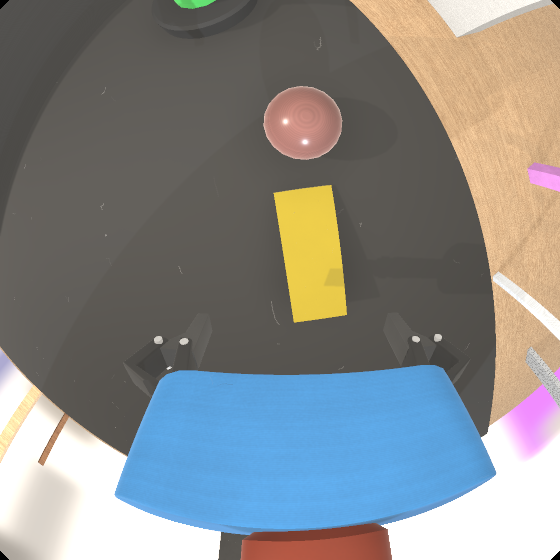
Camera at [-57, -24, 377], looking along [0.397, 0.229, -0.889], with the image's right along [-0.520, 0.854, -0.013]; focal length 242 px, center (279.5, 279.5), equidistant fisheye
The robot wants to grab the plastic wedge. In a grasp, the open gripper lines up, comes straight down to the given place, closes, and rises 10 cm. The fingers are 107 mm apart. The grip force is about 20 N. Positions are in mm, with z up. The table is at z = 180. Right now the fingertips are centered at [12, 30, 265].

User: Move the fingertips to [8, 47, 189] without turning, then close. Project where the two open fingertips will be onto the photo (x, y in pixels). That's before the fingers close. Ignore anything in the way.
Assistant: [251, 275] and [371, 275]

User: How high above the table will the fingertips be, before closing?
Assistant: 9 mm

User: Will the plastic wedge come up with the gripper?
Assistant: Yes.

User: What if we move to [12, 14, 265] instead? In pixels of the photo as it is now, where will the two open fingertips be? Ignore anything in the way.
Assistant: [186, 310] and [367, 311]

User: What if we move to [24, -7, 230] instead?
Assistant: [172, 281] and [320, 281]

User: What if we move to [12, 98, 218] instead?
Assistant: [299, 323] and [415, 319]

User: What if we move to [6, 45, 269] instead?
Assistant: [235, 331] and [408, 327]

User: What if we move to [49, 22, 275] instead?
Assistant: [177, 362] and [342, 366]

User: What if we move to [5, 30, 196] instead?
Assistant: [235, 266] and [362, 267]

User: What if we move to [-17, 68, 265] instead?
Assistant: [289, 317] and [446, 311]

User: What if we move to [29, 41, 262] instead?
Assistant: [217, 344] and [377, 342]
